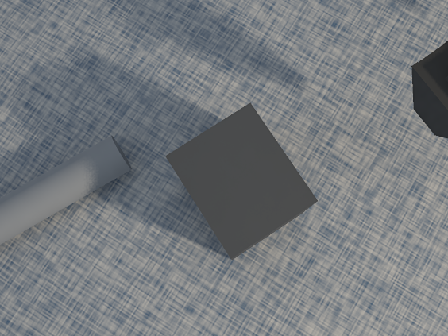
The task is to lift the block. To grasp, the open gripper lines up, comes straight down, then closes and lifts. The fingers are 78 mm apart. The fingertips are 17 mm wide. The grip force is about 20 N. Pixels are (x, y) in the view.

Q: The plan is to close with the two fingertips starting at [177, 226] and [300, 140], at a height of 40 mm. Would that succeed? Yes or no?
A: Yes
